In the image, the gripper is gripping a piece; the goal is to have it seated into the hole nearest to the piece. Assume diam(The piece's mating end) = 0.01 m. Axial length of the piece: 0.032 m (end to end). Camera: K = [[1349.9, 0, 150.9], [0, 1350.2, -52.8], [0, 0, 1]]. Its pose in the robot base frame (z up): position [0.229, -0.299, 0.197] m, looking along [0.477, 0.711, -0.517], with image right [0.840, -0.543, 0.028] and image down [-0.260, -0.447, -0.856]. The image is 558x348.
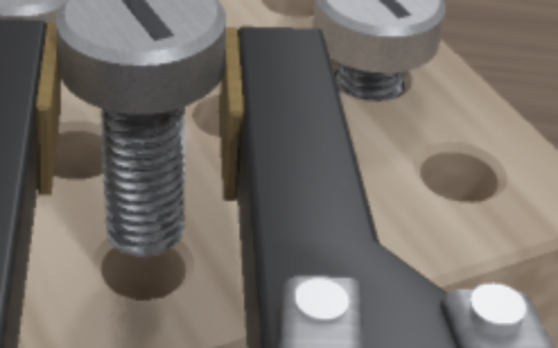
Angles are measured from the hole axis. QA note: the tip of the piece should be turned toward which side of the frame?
Left
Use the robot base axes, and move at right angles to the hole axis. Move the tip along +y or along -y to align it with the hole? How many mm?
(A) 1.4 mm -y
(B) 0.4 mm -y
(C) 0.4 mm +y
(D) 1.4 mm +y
D
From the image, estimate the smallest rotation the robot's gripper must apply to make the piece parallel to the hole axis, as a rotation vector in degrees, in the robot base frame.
[3, 1, 0]
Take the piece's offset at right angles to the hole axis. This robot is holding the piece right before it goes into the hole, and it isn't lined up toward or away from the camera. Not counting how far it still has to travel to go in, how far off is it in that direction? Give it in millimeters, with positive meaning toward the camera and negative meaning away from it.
+1.7 mm
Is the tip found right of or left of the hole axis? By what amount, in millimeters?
0.0 mm
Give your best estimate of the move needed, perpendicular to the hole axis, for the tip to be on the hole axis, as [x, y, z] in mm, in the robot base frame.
[0.9, 1.4, 0.0]
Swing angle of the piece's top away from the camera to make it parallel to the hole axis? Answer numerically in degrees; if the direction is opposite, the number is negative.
-2
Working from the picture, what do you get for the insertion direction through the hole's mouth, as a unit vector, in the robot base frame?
[0.00, 0.00, -1.00]
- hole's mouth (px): [143, 262]
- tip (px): [145, 231]
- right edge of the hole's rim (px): [186, 264]
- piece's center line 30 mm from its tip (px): [141, 25]
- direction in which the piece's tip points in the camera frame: [0.01, 0.87, 0.49]
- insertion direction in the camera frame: [-0.03, 0.86, 0.52]
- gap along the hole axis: 6.9 mm
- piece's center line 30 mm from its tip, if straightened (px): [151, 30]
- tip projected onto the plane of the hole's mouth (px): [143, 272]
